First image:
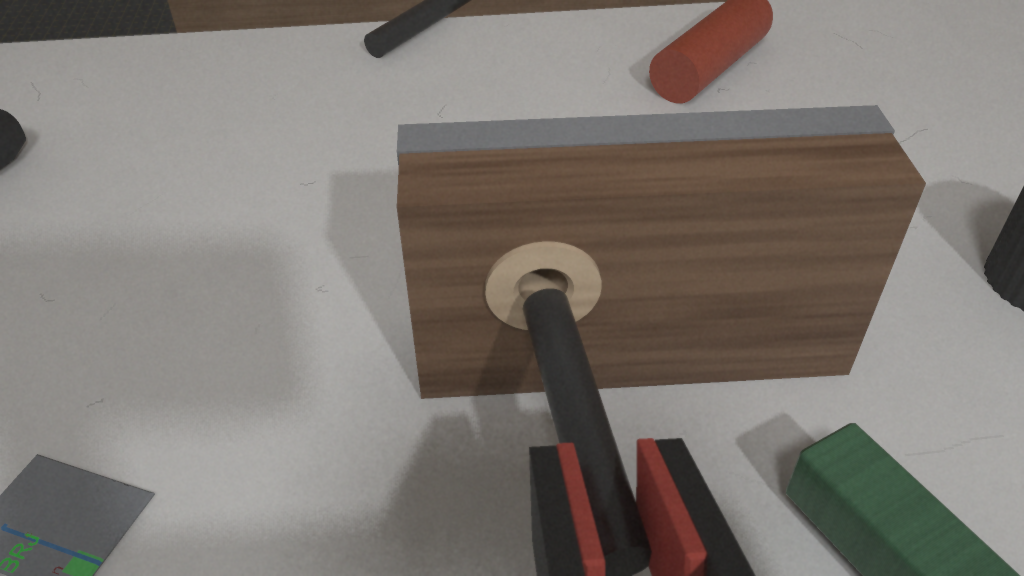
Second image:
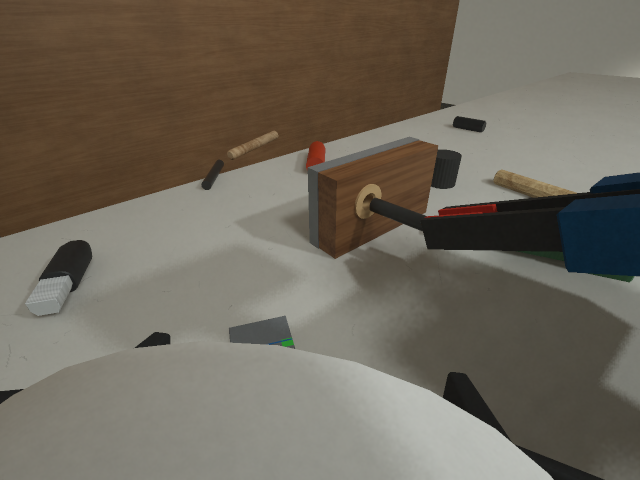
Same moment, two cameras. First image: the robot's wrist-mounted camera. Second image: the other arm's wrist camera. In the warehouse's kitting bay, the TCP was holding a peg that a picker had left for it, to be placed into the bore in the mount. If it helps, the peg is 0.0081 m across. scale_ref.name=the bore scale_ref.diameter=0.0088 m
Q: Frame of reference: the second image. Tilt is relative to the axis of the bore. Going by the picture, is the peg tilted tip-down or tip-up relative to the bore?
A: tip-down
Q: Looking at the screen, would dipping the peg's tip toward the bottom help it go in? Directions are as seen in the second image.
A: No
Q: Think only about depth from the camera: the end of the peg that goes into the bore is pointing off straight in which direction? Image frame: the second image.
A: Toward the camera
